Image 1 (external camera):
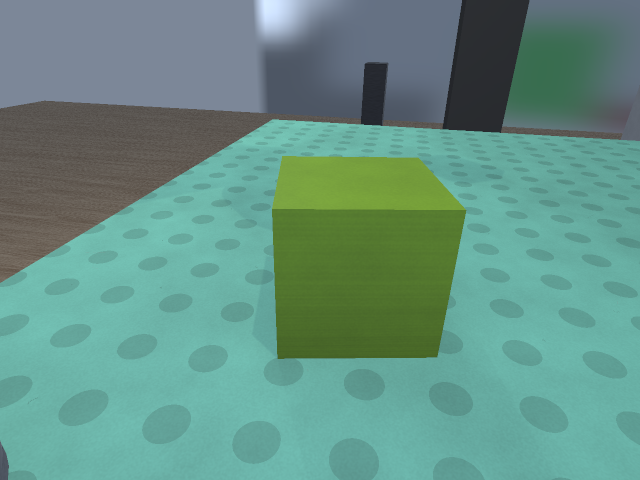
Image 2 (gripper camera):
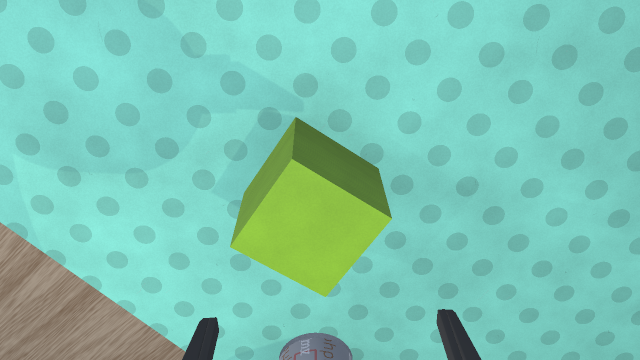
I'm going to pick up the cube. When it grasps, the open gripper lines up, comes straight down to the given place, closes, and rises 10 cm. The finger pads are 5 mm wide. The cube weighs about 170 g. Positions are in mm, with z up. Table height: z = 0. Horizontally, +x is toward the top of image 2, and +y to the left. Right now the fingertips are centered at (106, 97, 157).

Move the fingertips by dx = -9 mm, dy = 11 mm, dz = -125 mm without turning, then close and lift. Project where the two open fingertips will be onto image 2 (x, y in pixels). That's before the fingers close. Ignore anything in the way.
(240, 165) and (361, 161)

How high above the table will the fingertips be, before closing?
31 mm

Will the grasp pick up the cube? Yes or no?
No

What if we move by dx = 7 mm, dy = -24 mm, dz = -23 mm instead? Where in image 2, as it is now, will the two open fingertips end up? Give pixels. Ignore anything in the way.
(304, 255) and (499, 248)
